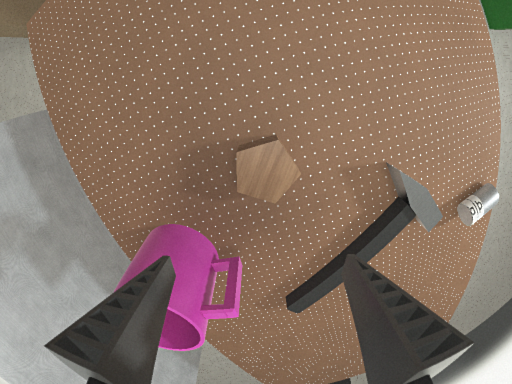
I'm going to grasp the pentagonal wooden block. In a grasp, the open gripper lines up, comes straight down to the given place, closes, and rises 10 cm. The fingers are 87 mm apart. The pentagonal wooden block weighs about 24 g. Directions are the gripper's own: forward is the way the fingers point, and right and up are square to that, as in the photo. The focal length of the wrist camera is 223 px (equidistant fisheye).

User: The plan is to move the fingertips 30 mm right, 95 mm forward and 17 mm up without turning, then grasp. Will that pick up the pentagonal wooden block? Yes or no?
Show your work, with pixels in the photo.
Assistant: Open fingertips: (241, 170) and (343, 170)
Their height above the table: 8 mm
Way in: a finger hits the pentagonal wooden block at (236, 167).
Answer: No
